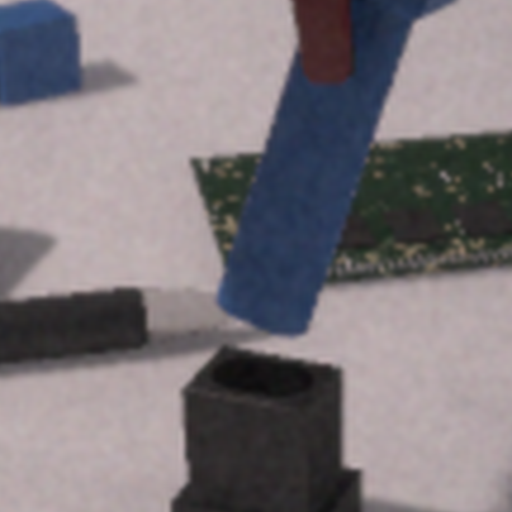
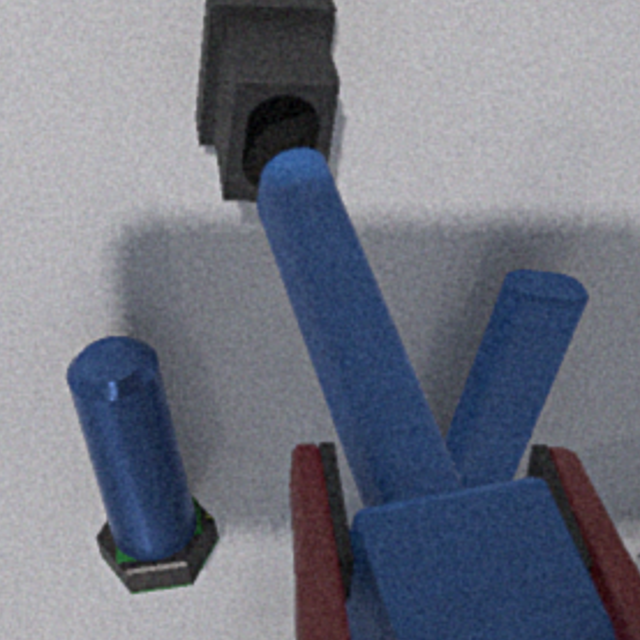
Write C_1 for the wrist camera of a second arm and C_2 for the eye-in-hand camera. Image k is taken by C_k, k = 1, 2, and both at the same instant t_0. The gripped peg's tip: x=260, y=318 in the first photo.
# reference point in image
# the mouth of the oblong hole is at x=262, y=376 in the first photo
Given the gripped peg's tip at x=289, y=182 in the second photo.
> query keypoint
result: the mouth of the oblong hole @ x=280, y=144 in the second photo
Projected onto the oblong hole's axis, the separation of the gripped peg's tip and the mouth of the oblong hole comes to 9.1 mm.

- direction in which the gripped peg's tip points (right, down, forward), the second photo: [-0.21, -0.73, 0.65]
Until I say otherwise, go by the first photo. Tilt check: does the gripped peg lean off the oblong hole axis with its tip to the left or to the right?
left
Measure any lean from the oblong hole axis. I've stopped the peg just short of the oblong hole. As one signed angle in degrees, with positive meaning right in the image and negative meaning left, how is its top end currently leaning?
19°
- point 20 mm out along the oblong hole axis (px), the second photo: x=300, y=231
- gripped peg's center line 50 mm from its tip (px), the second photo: x=433, y=551
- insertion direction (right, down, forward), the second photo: [-0.03, -0.53, 0.85]
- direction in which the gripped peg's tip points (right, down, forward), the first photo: [-0.32, 0.86, 0.39]
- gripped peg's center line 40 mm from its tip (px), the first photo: x=350, y=47
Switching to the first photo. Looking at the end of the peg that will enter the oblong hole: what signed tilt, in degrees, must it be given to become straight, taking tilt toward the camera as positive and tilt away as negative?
-4°
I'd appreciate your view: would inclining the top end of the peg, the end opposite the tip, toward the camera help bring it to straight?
Yes
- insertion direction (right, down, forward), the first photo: [-0.01, 0.86, 0.51]
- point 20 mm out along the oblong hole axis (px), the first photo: x=257, y=246
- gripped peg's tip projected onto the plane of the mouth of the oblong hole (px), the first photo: x=262, y=376
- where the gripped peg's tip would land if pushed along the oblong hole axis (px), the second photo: x=280, y=144
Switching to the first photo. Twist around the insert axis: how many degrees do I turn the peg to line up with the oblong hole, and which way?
3°, clockwise
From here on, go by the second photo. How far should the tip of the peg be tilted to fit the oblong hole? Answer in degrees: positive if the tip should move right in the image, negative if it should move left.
+7°
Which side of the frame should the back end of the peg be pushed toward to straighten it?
Left
